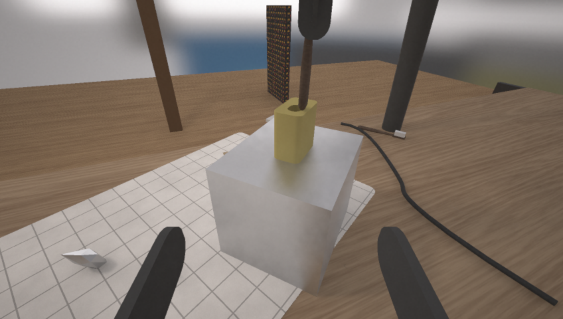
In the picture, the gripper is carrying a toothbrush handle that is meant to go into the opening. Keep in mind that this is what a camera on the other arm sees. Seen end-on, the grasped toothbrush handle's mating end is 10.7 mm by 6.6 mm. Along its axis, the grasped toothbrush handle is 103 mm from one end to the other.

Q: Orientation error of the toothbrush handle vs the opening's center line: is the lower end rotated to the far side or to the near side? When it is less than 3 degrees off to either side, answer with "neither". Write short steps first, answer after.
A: If it were straight, the toothbrush handle would be seen about 70° from end-on
It's seen about 59° from end-on
Its top leans 70 - 59 = 11° to the near side, so its lower end points to the far side
=> Far side
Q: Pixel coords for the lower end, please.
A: (302, 108)
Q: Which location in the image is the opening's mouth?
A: (295, 108)
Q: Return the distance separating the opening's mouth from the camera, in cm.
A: 21.8 cm
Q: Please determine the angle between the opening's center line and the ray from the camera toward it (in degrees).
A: 70 degrees
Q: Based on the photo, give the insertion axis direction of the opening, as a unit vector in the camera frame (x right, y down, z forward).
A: [-0.02, 0.84, 0.54]
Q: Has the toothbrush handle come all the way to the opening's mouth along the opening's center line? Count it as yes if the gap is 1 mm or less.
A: Yes
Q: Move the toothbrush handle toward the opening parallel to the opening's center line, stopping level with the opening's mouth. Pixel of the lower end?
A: (302, 109)
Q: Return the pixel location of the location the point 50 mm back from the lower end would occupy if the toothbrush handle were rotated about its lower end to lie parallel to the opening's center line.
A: (306, 45)
